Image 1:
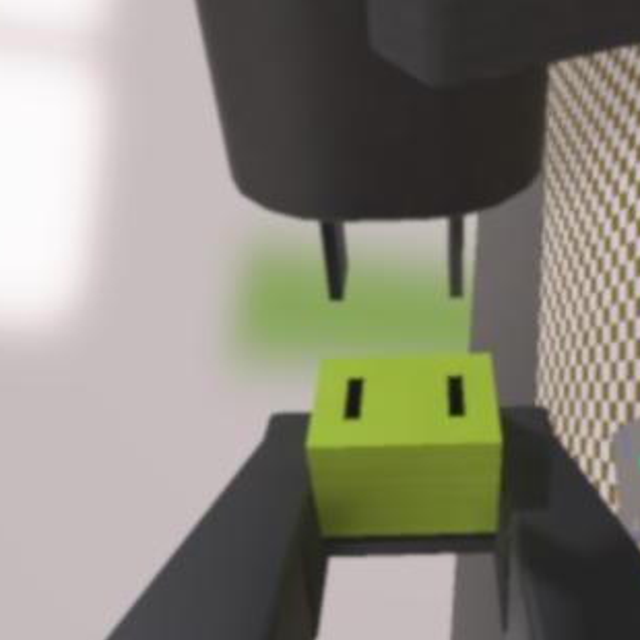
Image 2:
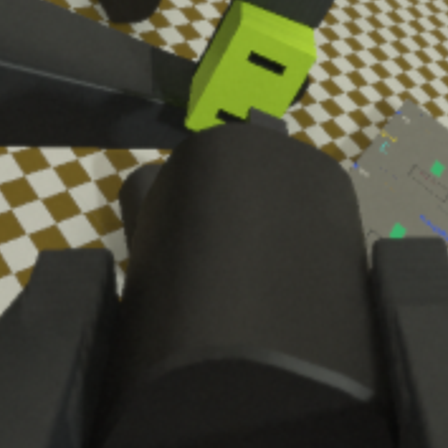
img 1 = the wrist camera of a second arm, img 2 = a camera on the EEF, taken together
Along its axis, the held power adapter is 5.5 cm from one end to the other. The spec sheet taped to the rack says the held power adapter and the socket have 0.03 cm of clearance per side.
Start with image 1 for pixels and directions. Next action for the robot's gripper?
It's lined up and straight, so push it straight in.
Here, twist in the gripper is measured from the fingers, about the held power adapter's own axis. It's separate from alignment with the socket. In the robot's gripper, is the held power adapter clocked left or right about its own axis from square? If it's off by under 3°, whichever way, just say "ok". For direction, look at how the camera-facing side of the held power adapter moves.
Left
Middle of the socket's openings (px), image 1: (404, 396)
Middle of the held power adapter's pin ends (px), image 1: (397, 284)
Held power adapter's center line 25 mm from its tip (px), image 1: (384, 63)
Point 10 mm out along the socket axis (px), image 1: (401, 336)
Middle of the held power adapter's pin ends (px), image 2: (248, 147)
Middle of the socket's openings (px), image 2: (250, 92)
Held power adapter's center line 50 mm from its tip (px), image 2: (242, 426)
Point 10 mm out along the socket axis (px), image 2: (249, 122)
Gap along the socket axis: 18 mm
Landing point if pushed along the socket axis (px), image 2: (249, 91)
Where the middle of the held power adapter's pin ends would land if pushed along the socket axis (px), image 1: (403, 398)
